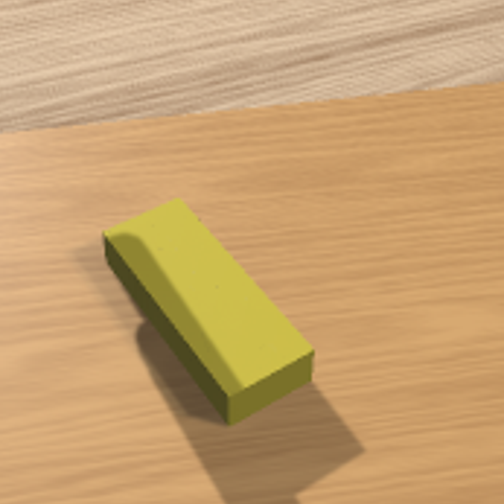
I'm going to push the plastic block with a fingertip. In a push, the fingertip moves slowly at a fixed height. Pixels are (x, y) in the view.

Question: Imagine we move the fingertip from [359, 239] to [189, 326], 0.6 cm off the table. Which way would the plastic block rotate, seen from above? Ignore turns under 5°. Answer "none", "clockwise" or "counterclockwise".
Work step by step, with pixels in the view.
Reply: In the view, it goes mostly left.
The center of mass is at [202, 302].
The push's line passes below the center of mass.
Pushing left, below the center of mass, turns it clockwise.
Answer: clockwise
